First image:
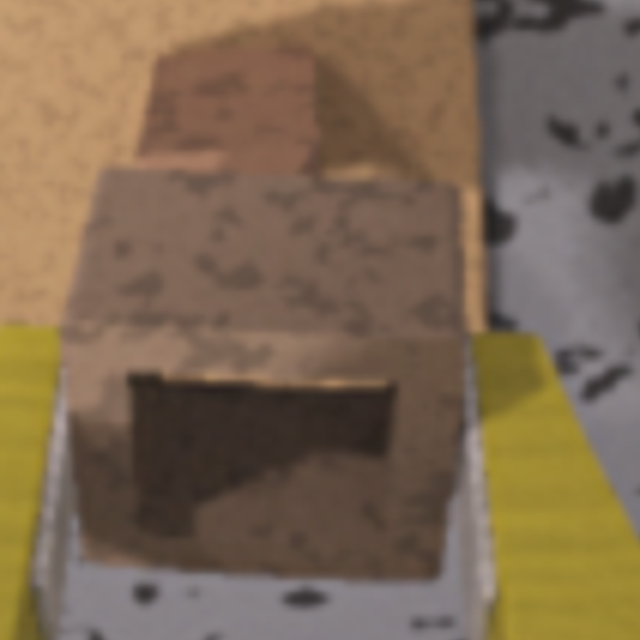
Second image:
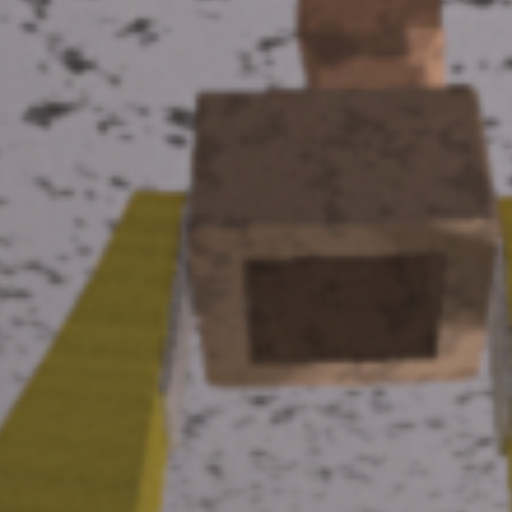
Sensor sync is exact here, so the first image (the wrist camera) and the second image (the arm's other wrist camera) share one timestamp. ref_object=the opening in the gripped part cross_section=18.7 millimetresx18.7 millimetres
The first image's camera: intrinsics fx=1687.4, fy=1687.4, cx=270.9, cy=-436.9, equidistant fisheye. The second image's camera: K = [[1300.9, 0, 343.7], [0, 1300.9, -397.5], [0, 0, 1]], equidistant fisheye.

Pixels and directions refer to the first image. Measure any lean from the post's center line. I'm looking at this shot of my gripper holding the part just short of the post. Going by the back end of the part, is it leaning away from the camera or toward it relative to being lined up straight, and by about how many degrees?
Away from the camera, 14°
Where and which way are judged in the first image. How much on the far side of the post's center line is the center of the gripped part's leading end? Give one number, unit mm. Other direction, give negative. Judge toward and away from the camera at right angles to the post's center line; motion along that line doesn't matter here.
-0.2
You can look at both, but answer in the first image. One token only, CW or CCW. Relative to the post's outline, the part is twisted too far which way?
CW
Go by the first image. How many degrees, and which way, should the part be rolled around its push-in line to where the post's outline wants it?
5° counterclockwise.
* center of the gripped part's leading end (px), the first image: (276, 304)
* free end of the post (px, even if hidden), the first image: (233, 240)
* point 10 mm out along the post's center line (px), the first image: (229, 294)
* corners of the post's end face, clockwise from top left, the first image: (159, 185), (295, 176), (304, 293), (172, 300)
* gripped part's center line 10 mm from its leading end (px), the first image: (268, 391)
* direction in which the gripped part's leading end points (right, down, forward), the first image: [0.06, -0.31, 0.95]
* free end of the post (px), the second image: (373, 83)
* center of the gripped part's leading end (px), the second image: (336, 177)
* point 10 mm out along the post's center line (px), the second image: (373, 163)
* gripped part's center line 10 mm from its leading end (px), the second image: (340, 251)
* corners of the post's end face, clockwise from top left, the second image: (315, 58), (424, 54), (428, 107), (325, 111)
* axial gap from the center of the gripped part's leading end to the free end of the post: 11.7 mm
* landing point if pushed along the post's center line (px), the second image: (338, 84)
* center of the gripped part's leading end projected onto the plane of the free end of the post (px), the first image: (277, 239)
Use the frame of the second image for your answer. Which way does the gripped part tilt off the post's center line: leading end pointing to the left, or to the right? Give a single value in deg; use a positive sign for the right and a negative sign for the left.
-3
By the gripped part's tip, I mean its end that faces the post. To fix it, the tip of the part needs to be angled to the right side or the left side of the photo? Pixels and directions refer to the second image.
It needs to be angled to the right side.
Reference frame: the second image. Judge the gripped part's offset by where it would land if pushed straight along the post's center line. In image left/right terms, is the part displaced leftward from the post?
Yes
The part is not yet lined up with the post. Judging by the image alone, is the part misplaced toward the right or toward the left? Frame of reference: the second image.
Toward the left
